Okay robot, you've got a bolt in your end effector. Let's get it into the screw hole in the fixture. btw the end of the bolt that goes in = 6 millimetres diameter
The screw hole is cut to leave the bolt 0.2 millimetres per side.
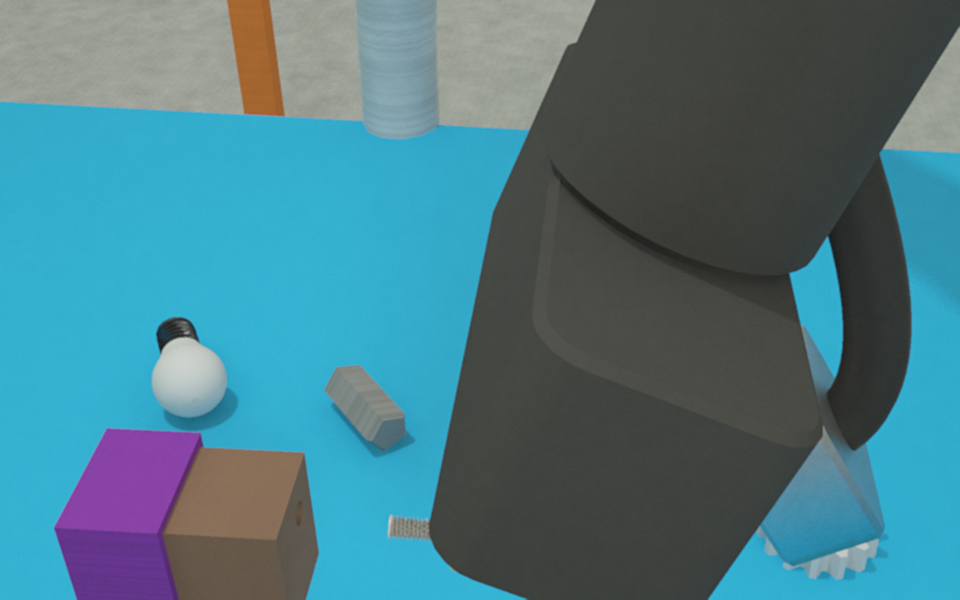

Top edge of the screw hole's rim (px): (300, 500)
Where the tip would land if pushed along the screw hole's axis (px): (295, 521)

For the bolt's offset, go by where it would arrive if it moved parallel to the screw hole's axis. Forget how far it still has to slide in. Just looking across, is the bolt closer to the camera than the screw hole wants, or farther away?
closer

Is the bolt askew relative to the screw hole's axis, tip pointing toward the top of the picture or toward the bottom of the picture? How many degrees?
Up, 2 degrees
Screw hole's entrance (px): (299, 513)
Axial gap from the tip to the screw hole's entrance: 23.6 mm
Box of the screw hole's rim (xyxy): [296, 500, 302, 525]
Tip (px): (389, 526)

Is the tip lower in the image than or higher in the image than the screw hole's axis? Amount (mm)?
Lower, 2.0 mm
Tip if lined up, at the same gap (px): (392, 518)
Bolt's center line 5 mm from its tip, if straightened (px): (409, 527)
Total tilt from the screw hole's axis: 6 degrees
